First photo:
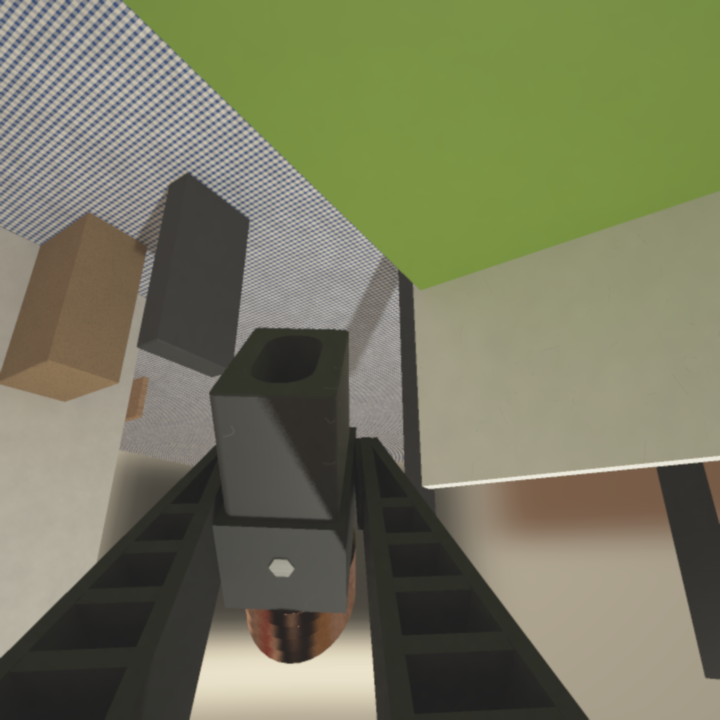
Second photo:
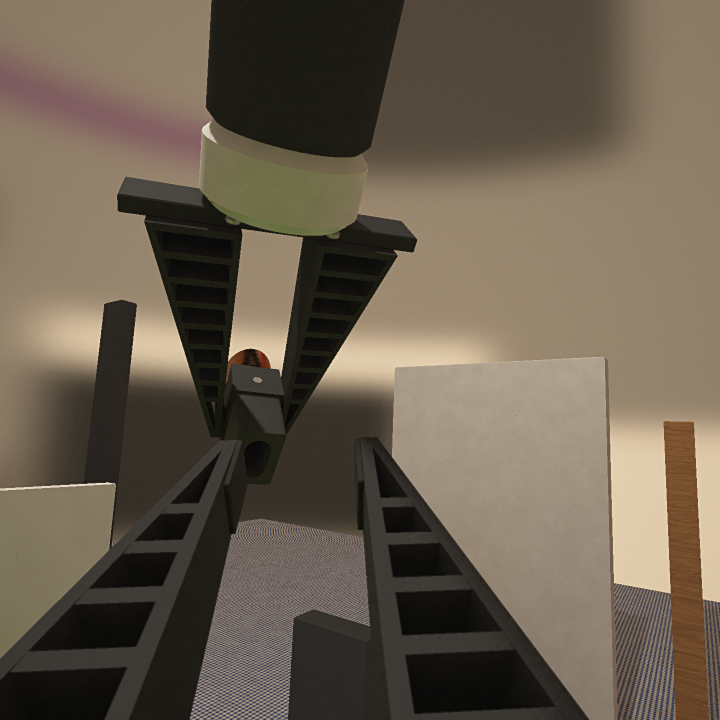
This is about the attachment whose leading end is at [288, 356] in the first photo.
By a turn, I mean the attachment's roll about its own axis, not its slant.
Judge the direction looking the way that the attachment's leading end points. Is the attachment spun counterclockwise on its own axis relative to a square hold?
yes

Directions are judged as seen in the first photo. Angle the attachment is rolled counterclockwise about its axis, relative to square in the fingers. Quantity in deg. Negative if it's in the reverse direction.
-6

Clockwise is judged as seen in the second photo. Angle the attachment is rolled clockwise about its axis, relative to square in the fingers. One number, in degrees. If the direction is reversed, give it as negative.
6
